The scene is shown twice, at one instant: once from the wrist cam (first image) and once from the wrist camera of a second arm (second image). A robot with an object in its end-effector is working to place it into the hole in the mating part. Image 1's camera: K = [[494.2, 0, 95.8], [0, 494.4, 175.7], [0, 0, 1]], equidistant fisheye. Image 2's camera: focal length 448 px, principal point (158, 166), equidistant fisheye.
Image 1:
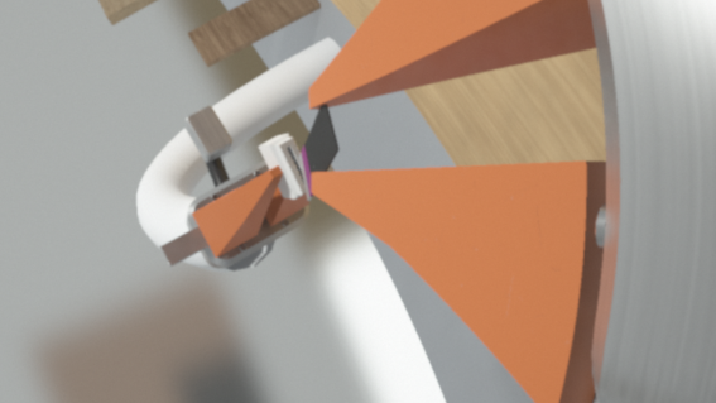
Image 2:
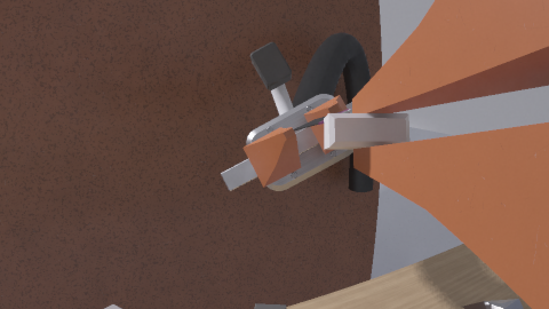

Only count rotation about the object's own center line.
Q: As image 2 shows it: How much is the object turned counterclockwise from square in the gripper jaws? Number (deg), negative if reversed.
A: -5.7

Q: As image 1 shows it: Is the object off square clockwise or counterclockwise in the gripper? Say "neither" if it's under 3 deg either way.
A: Counterclockwise

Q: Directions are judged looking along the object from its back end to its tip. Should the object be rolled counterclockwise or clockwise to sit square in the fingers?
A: Clockwise

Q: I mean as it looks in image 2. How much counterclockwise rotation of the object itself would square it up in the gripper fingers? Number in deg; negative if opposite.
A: 5.7
